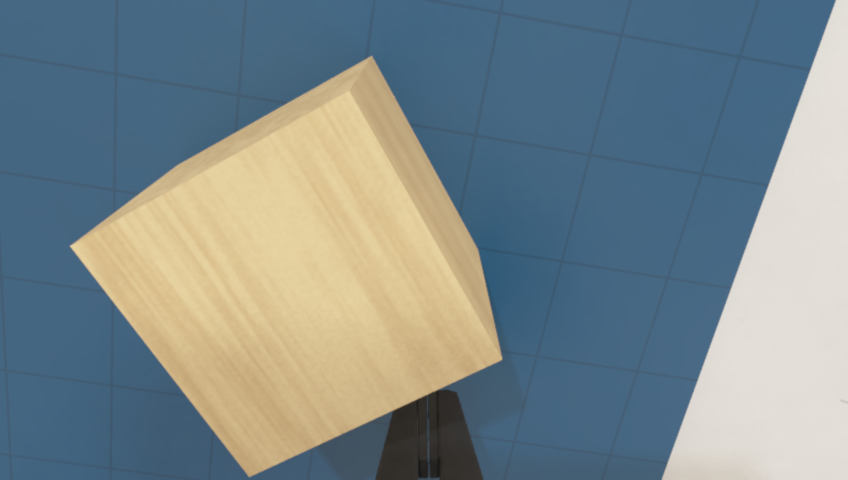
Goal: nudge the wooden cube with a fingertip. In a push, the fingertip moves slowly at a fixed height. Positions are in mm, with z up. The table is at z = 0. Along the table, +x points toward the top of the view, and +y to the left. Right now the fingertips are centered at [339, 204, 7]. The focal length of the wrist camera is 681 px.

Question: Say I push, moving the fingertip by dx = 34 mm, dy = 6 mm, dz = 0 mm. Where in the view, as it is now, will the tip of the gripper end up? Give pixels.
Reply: [397, 260]

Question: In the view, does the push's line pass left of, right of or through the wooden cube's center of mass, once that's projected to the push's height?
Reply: Right of it

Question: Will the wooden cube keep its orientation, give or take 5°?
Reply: No.
